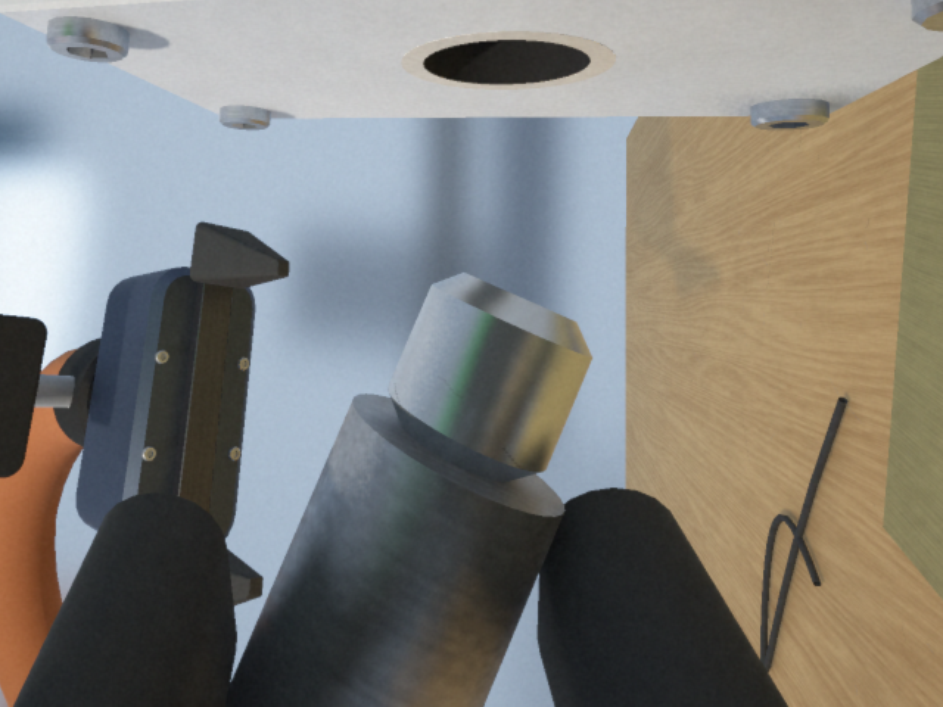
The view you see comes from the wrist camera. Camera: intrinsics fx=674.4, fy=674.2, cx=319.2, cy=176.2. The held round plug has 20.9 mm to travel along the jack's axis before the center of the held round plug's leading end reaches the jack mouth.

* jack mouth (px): (504, 64)
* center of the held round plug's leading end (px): (518, 296)
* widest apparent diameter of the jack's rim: 167 px
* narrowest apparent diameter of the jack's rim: 45 px
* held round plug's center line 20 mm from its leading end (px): (426, 514)
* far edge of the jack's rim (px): (504, 84)
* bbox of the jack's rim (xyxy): [423, 39, 590, 84]
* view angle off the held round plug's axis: 90.0°
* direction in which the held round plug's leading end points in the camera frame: [0.40, -0.91, 0.04]
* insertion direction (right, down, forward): [0.06, -0.99, 0.11]
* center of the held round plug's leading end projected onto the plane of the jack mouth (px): (524, 59)
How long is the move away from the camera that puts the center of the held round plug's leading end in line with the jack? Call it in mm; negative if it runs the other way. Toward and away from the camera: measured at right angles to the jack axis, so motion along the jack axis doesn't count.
1
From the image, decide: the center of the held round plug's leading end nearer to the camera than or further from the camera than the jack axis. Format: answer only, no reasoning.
nearer
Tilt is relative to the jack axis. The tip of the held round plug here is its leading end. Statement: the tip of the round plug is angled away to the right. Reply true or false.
true
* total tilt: 20.7°
